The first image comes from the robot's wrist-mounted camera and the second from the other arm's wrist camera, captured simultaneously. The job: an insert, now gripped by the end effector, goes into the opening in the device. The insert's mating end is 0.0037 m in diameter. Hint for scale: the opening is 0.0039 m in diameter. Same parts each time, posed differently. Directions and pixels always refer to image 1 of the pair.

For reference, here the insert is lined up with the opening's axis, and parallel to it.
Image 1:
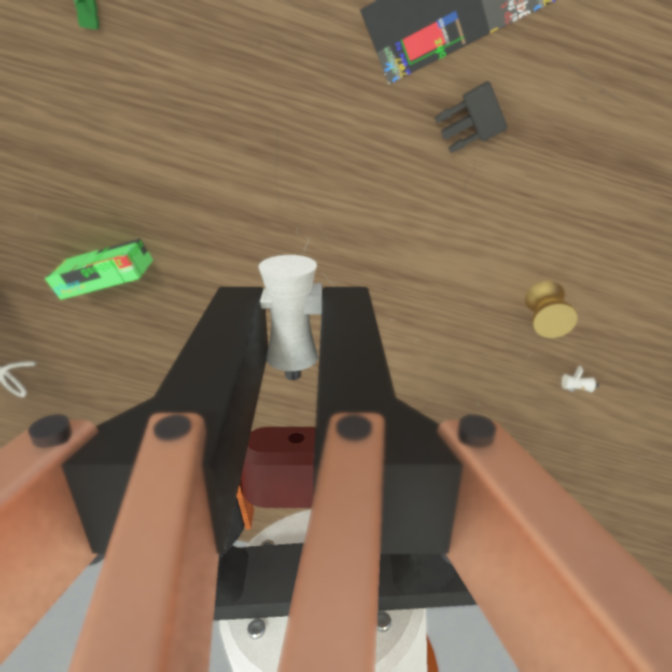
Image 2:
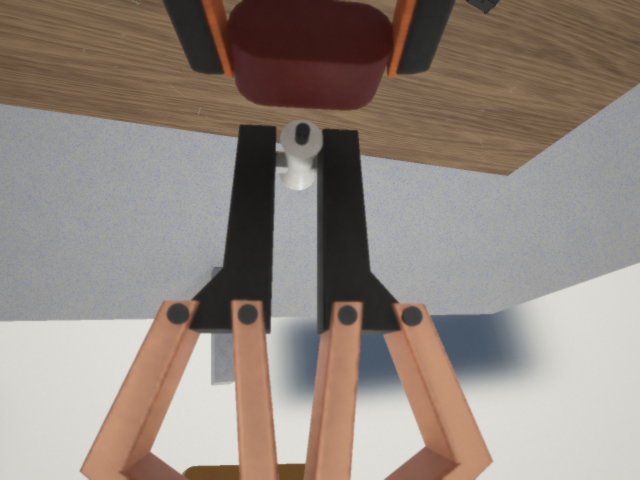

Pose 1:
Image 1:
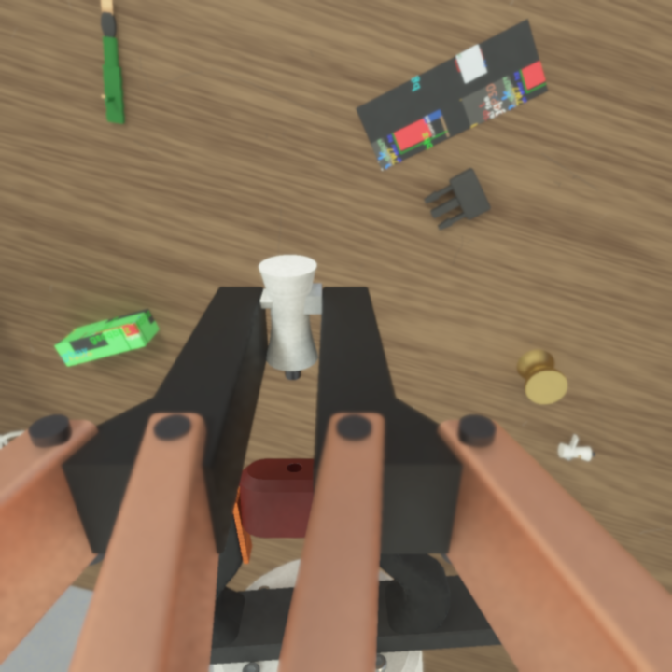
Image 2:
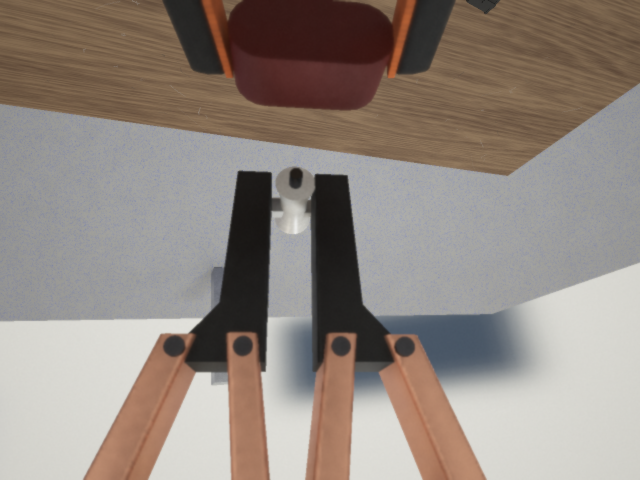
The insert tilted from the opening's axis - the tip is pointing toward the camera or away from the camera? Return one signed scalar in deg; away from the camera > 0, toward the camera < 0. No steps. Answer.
9

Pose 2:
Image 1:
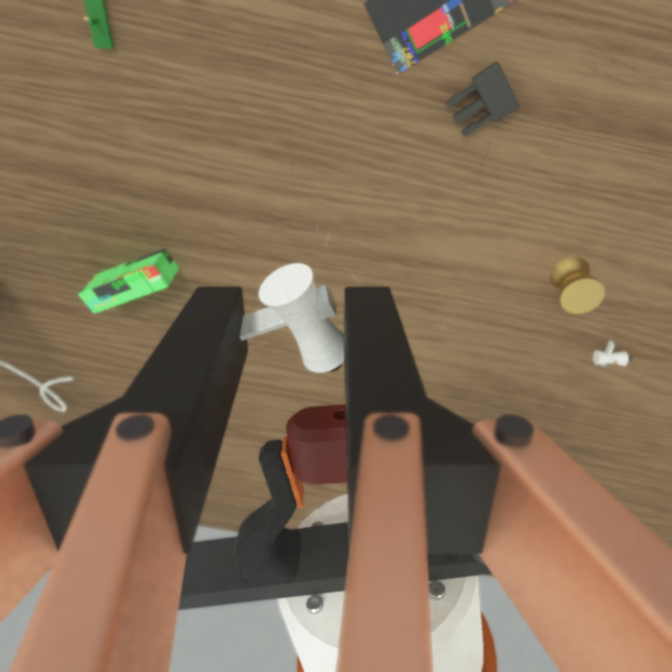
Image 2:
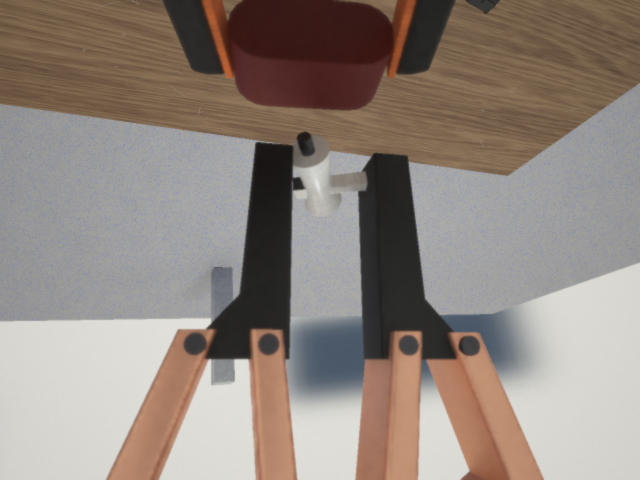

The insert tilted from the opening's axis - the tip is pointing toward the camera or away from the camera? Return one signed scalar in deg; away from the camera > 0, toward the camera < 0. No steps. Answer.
16
